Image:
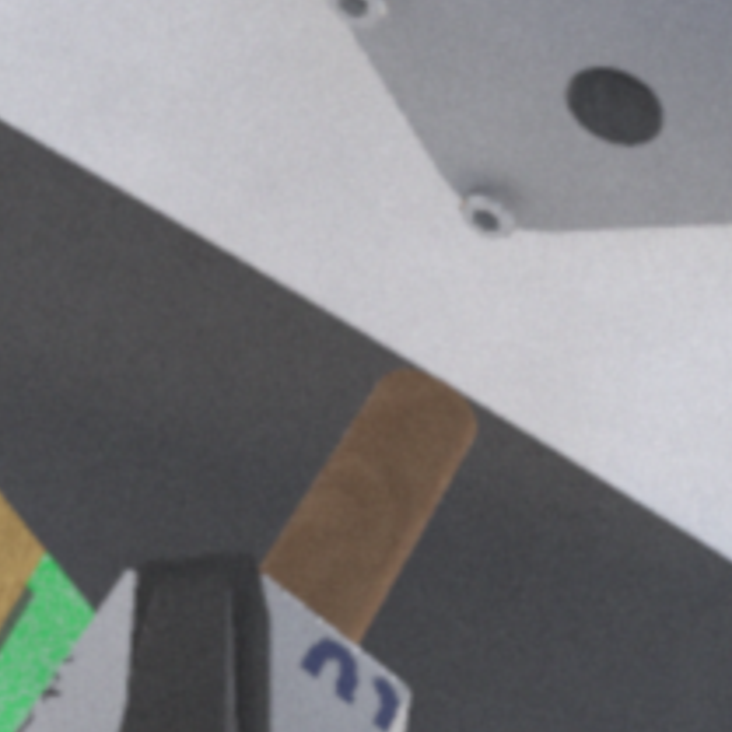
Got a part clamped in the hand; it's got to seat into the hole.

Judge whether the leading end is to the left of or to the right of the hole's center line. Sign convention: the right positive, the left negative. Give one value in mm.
-2.6

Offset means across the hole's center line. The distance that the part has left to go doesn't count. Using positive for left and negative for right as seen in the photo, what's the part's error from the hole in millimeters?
+2.6 mm

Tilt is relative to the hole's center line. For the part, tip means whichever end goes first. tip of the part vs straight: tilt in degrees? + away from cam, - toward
+10°

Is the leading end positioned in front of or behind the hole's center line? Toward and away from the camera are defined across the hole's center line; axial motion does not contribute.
Behind

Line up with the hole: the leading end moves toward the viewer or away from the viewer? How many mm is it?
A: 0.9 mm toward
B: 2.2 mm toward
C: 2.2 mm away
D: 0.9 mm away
A

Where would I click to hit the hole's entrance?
[614, 107]

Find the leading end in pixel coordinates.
[429, 404]

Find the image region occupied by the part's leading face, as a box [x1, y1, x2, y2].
[389, 371, 470, 437]

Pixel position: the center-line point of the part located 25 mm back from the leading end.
[291, 633]

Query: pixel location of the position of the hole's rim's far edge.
[598, 138]

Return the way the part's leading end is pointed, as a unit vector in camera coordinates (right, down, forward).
[0.43, -0.69, 0.58]

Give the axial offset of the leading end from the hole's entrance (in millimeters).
38.7 mm

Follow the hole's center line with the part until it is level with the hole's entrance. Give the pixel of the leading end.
[587, 100]

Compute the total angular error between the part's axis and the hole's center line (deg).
11°
